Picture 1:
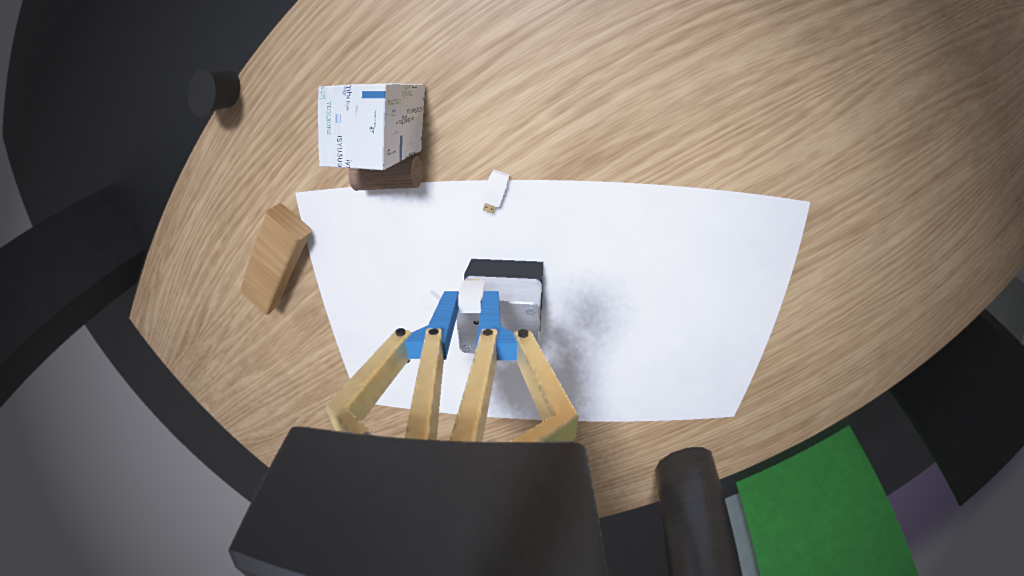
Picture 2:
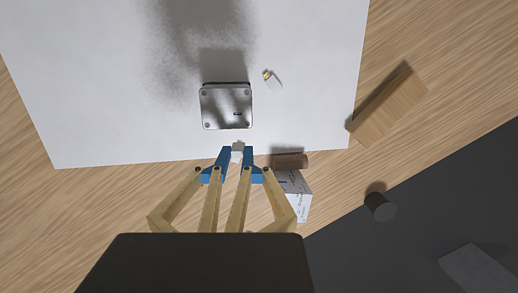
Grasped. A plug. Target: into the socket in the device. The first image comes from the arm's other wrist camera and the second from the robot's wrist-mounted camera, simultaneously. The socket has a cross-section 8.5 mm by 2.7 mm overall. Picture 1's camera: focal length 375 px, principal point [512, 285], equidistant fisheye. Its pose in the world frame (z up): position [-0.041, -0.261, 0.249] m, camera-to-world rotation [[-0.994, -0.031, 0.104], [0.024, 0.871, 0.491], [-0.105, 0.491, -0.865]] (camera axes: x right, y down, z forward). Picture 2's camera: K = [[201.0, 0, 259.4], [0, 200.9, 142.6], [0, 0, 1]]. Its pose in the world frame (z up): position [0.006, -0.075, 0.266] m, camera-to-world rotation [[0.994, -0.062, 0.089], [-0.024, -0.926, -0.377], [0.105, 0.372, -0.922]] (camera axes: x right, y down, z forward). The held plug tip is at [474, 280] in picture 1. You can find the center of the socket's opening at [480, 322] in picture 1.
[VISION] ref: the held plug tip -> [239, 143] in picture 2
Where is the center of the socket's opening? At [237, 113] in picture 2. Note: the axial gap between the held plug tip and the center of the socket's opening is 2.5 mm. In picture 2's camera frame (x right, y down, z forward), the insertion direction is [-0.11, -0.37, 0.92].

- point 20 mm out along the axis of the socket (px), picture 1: [474, 342]
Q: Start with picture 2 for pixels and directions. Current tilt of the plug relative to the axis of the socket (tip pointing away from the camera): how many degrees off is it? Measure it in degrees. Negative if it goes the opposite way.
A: 0
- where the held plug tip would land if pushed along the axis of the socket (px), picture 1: [475, 278]
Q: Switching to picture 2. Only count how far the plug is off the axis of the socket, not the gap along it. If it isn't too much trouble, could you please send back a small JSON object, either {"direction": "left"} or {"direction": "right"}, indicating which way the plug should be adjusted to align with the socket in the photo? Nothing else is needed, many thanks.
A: {"direction": "left"}
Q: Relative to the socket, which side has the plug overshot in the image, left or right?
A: Right
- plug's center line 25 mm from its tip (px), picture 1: [470, 303]
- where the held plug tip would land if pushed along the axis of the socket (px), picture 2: [239, 142]
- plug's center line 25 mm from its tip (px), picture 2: [237, 152]
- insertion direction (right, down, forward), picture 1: [0.11, -0.49, 0.86]
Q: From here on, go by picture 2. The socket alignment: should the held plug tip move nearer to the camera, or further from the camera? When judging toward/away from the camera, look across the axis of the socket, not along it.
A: nearer
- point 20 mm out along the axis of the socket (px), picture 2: [237, 118]
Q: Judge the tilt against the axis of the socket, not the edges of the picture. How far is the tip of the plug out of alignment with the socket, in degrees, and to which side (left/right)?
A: 6 degrees, right
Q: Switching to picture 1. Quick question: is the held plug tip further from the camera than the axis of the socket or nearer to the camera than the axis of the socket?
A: nearer
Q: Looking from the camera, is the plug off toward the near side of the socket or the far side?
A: Near side
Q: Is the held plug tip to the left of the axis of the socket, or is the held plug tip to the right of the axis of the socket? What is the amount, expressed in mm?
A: left, 11.5 mm
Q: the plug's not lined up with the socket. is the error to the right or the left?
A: to the left
